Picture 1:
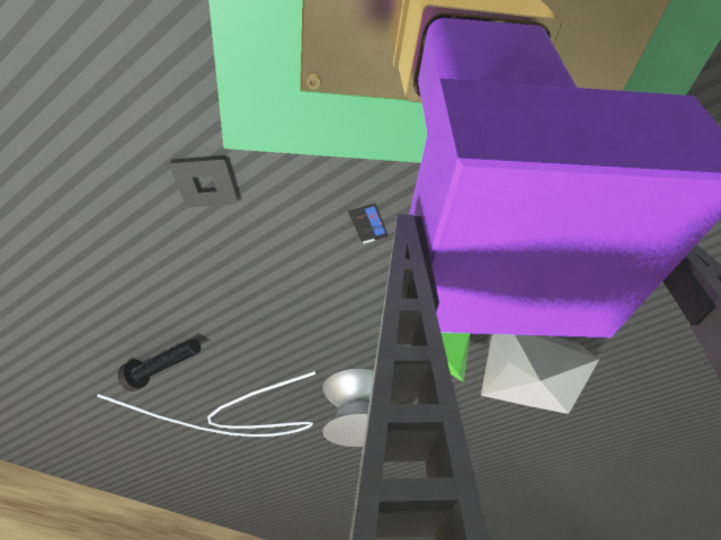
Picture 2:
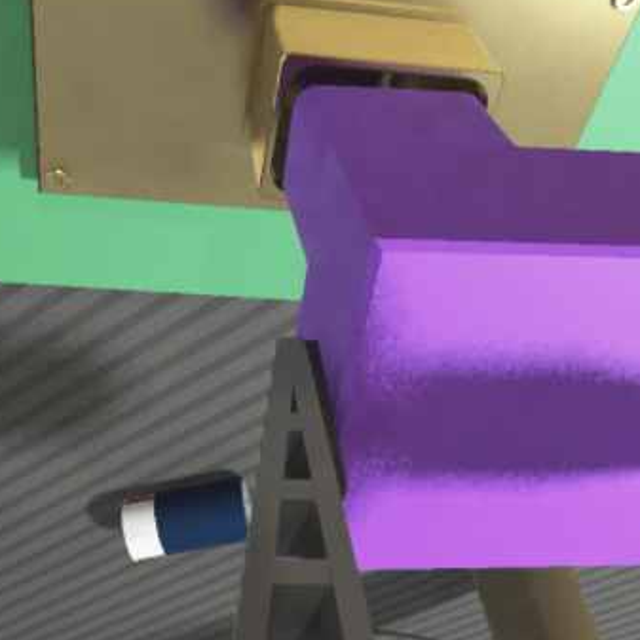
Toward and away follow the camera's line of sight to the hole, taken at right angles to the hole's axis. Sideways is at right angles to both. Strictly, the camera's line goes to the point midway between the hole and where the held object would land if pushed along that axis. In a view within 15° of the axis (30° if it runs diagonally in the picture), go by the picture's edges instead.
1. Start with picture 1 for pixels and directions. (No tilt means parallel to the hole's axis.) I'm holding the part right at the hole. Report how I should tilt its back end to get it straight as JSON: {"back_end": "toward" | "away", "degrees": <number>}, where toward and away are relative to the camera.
{"back_end": "toward", "degrees": 3}

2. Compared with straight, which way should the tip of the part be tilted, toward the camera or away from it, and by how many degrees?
Away from the camera, 3°

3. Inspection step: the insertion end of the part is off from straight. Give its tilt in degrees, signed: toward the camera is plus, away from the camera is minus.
3°

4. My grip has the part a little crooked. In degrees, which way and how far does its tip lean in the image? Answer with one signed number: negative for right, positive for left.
-4°

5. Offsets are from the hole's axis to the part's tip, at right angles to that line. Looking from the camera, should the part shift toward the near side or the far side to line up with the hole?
Far side

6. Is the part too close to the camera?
Yes.

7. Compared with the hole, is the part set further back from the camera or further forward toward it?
Further forward

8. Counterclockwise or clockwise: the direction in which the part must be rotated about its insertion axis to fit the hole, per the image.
clockwise

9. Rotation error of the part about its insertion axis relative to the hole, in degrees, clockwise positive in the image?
-2

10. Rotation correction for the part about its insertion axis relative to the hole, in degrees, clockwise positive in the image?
+2
